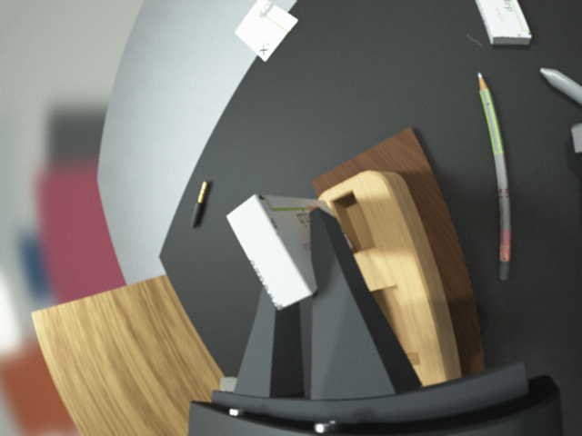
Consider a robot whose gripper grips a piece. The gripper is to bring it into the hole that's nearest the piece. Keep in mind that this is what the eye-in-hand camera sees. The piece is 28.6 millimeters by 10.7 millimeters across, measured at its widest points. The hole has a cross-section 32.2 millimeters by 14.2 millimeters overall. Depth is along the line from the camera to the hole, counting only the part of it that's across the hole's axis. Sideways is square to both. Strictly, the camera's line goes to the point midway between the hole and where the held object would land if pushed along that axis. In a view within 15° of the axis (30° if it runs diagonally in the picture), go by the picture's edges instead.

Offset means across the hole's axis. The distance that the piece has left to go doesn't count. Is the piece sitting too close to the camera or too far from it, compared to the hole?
Too far
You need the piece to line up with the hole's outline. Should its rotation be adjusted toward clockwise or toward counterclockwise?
It should be adjusted toward clockwise.
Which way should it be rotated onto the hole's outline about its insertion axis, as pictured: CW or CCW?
CW
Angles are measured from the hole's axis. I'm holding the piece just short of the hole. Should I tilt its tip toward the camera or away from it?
Toward the camera.
